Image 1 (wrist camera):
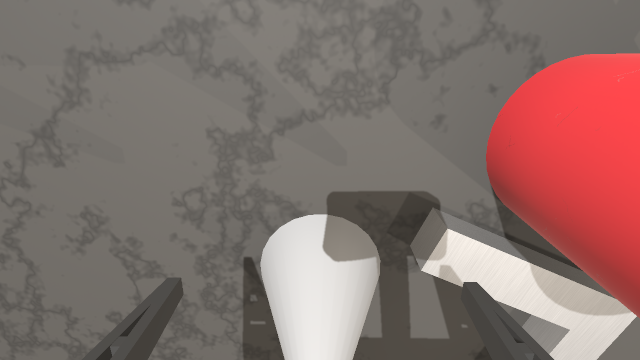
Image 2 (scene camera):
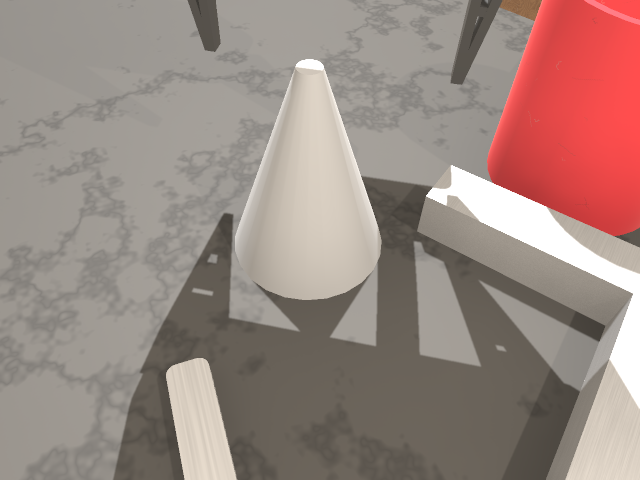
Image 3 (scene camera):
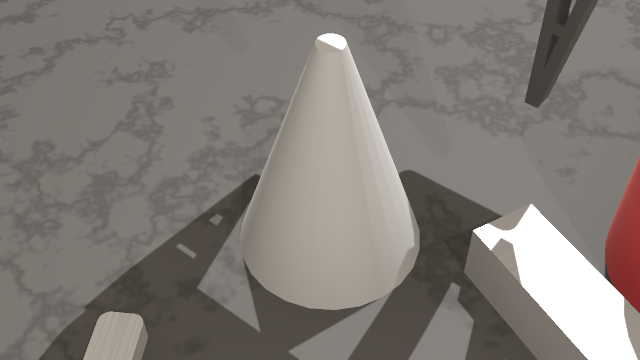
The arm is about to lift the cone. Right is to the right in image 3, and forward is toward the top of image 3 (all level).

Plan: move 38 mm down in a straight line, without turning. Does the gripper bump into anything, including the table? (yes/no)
no
